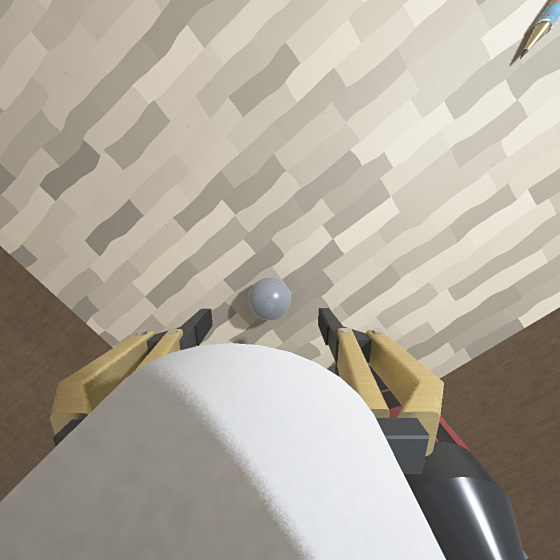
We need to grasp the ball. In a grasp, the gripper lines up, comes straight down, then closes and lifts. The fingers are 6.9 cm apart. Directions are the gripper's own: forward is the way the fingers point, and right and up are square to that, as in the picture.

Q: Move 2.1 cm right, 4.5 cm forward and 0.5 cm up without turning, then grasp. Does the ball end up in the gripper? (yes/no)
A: no
